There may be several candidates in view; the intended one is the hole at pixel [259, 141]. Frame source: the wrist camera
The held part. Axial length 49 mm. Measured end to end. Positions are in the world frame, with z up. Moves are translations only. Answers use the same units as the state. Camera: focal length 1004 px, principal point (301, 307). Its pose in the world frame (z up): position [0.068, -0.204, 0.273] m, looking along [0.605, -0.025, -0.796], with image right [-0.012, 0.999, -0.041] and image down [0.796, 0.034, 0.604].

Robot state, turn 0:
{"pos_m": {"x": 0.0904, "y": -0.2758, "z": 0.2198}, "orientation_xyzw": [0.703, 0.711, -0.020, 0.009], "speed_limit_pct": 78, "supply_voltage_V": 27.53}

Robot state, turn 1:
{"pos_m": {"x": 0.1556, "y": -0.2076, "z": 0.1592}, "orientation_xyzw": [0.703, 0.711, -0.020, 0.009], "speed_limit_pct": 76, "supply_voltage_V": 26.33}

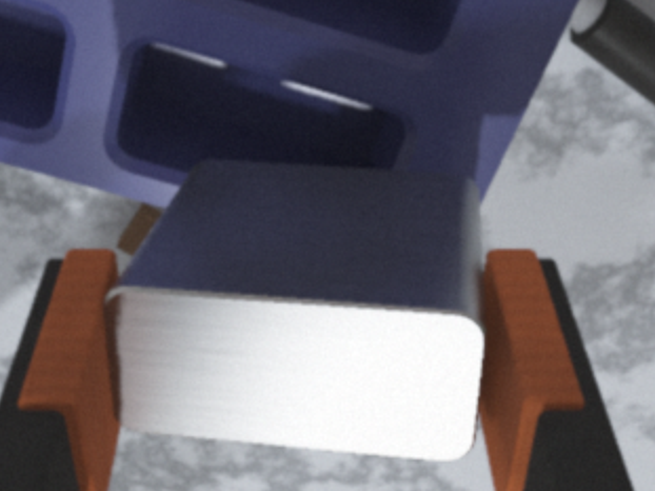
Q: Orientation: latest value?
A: [0.703, 0.711, -0.020, 0.009]
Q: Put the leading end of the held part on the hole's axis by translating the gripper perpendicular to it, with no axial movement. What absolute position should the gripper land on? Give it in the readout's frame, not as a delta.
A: {"x": 0.1467, "y": -0.2208, "z": 0.1592}
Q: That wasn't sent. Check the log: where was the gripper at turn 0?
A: {"x": 0.0904, "y": -0.2758, "z": 0.2198}
